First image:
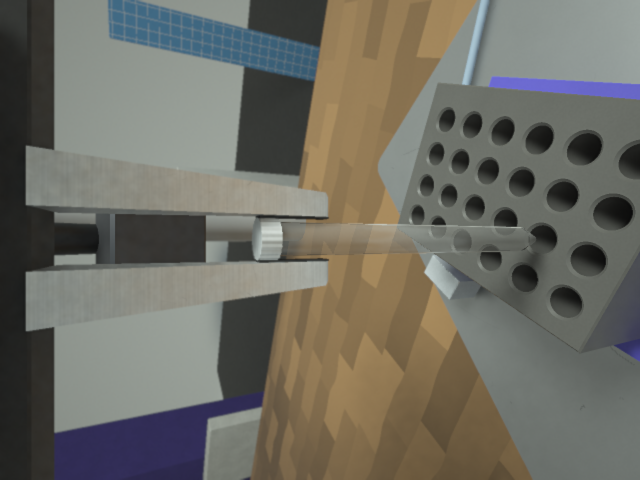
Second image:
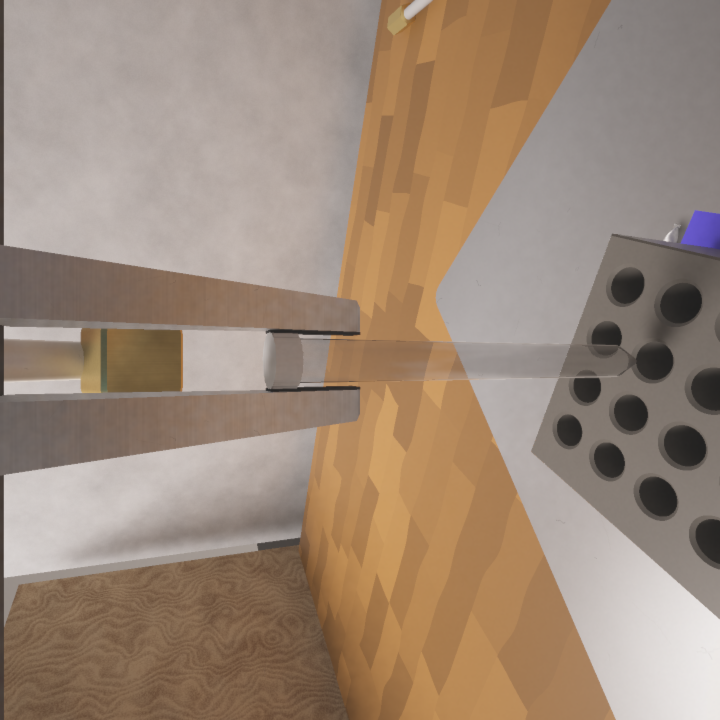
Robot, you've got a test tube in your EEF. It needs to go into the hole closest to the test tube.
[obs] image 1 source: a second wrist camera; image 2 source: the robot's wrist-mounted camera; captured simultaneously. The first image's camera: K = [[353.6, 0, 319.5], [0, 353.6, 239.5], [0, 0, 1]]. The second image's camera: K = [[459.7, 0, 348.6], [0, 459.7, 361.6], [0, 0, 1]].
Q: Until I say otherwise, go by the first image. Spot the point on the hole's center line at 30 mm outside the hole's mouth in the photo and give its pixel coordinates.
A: [484, 239]
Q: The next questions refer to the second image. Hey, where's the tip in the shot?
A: [632, 361]
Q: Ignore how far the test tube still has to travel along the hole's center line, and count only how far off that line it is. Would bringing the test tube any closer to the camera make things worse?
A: No
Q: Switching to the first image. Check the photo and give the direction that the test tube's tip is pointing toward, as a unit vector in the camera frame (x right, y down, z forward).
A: [0.92, 0.00, 0.40]
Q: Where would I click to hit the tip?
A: [533, 239]
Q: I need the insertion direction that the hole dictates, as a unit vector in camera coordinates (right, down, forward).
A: [0.90, 0.00, 0.44]
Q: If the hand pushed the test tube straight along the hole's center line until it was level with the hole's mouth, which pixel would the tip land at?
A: [543, 239]
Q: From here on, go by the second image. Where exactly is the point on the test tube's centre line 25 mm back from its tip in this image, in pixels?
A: [566, 361]
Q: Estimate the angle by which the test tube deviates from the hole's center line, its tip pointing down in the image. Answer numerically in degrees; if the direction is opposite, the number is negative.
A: 0
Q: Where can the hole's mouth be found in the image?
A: [651, 360]
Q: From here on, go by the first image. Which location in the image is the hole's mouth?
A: [540, 239]
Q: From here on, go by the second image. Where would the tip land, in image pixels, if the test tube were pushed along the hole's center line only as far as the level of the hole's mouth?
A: [647, 361]
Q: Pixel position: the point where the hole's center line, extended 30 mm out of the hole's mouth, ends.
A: [569, 360]
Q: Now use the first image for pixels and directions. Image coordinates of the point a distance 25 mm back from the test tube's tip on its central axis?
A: [482, 239]
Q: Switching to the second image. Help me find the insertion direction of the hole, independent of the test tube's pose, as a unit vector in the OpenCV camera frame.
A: [0.93, 0.00, 0.36]
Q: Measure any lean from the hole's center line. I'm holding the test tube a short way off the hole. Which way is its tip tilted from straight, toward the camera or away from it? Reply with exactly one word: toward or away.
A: away
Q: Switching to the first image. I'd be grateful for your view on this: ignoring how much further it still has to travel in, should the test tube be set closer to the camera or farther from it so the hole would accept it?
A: farther
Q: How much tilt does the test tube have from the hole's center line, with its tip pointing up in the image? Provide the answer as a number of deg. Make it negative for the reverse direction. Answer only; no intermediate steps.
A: 0
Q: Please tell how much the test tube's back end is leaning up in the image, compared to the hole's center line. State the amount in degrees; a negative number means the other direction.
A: 0
